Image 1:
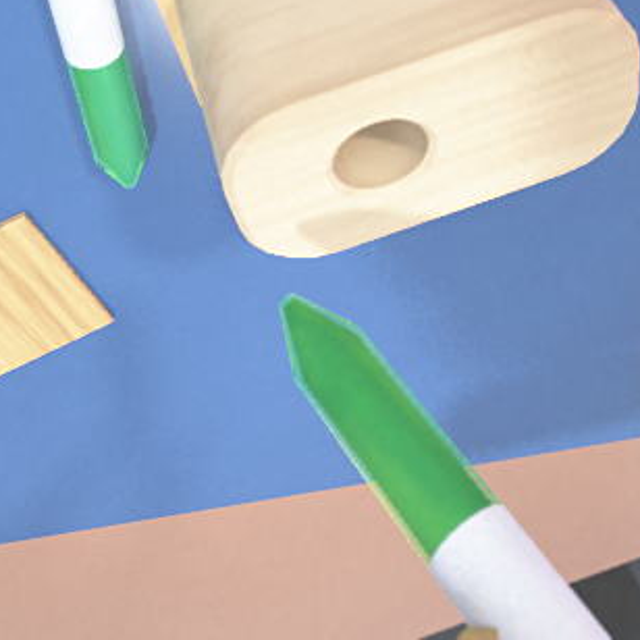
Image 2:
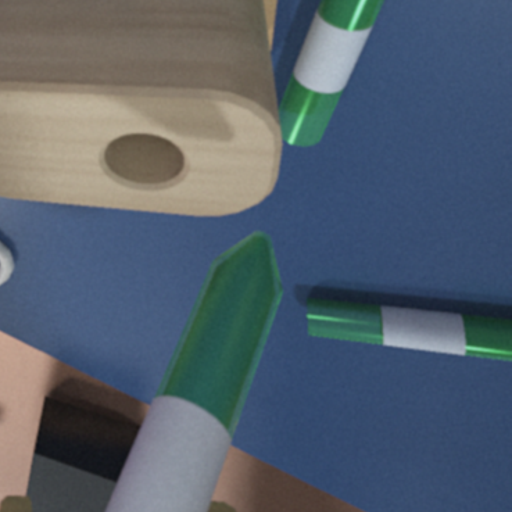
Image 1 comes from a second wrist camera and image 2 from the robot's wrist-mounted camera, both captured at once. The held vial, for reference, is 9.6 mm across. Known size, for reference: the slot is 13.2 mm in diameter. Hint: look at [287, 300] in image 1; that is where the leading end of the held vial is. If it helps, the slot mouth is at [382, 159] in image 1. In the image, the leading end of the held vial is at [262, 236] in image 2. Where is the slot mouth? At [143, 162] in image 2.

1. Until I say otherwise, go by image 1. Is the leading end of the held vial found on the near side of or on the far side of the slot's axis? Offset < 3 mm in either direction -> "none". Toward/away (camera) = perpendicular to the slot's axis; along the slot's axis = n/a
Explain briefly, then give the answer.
Image 1: tip at [287, 300], slot at [382, 159]
Image 2: tip at [262, 236], slot at [143, 162]
Let g be the gap along the axis, d the offset away from image 1's camera, and s the offset to the right in image 1
s ≈ -17.2 mm
In image 1 it looks 11.1 mm out along the axis: 0.78 g + 0.62 d + 0.05 s = 11.1
In image 2 it looks 9.5 mm out along the axis: 0.75 g - 0.66 d + 0.03 s = 9.5
Solving: g = 14.4 mm, d = 1.2 mm
Answer: none
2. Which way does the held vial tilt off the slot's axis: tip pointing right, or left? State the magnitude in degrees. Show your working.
Tip at [287, 300]
30 mm back along its center line: [447, 512]
If it were straight, that would be at [361, 553]
The difference has a component of 94.0 px right
At about 10.01 px/mm, that's 94.0 / 10.01 = 9.4 mm
Its back end leans asin(9.4 / 30) = 18° that way, so its tip points left
Answer: 18 deg left
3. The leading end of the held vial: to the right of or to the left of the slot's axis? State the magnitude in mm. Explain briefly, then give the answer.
Tip at [287, 300], slot at [382, 159]
Gap along the axis ≈ 14.4 mm
Pushed straight in, it lands at [260, 209]
Its miss has a component of 131.8 px left
Scale that way ≈ 7.65 px/mm
Offset = 131.8 / 7.65 = 17.2 mm
Answer: 17.2 mm left
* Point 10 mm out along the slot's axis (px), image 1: [408, 218]
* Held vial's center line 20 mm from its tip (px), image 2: [221, 341]
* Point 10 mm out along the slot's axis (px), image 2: [141, 208]
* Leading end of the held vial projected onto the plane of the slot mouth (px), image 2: [255, 164]
